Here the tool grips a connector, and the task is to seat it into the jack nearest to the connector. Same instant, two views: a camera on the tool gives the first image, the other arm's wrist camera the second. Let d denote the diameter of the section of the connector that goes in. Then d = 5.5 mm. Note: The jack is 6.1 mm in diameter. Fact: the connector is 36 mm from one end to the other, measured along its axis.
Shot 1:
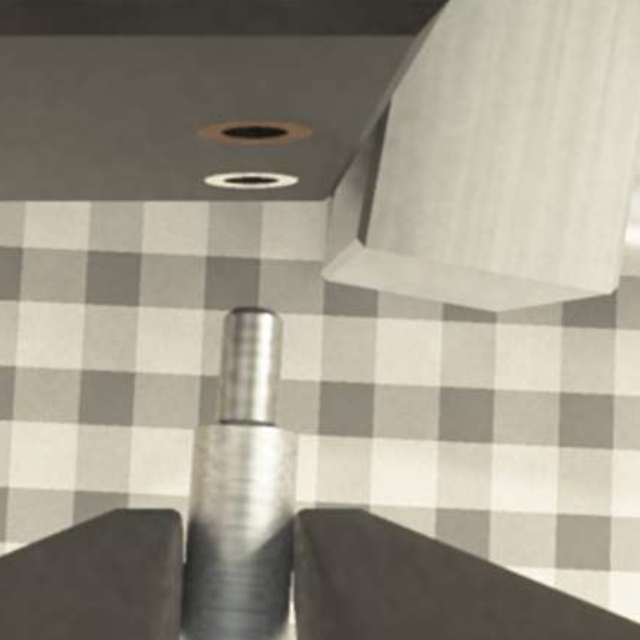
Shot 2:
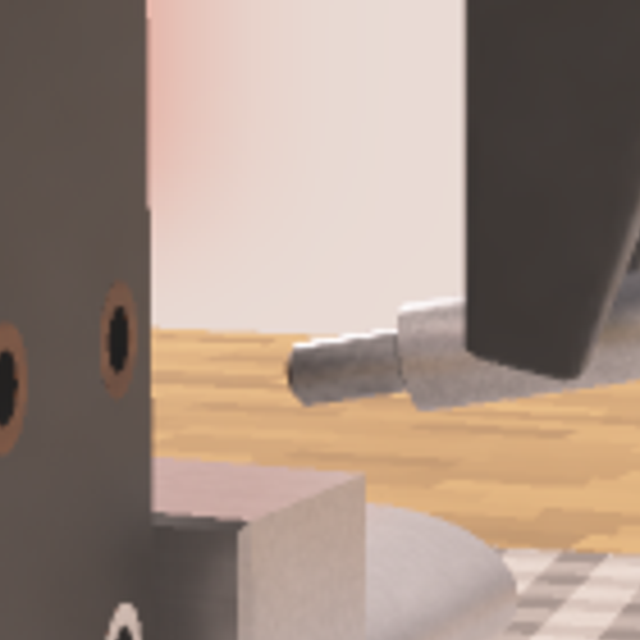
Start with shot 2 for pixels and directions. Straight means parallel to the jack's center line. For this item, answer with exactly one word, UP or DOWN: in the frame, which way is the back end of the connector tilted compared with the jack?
UP

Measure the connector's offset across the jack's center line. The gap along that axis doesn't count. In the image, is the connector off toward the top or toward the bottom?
Bottom

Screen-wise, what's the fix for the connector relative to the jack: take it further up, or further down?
Take it further up on the screen.

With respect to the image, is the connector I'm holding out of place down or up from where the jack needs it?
down

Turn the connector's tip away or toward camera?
toward

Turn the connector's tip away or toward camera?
toward

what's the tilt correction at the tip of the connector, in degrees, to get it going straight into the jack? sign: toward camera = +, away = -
+5°
